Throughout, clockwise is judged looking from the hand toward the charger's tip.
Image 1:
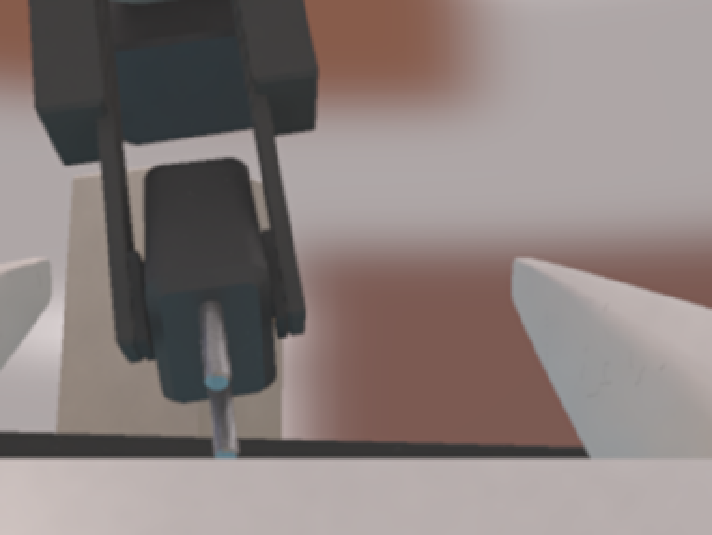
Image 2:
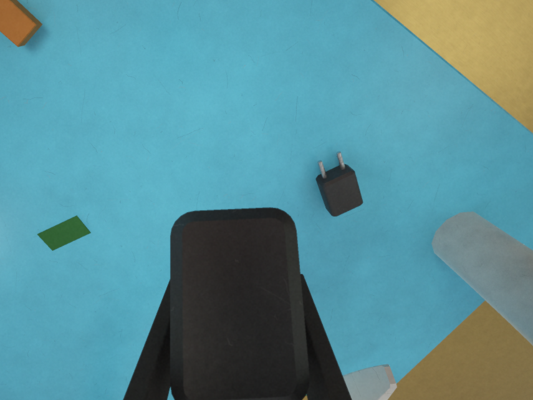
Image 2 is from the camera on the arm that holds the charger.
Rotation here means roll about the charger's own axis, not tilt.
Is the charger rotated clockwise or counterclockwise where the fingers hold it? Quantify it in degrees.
Counterclockwise, 3 deg
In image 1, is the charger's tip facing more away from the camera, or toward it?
Toward
